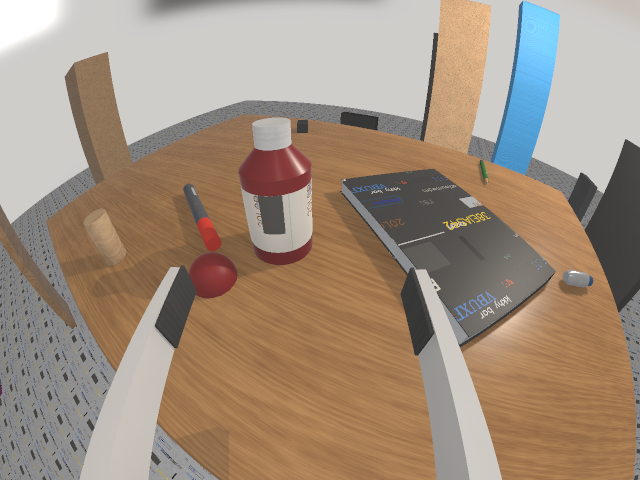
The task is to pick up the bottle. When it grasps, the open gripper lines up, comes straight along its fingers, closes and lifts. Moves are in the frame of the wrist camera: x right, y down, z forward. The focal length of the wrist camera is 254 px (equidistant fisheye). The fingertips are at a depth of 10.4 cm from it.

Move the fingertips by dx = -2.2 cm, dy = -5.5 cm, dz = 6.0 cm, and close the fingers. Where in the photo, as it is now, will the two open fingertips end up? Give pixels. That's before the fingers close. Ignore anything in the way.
(205, 186) and (341, 183)

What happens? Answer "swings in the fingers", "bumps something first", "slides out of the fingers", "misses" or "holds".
misses
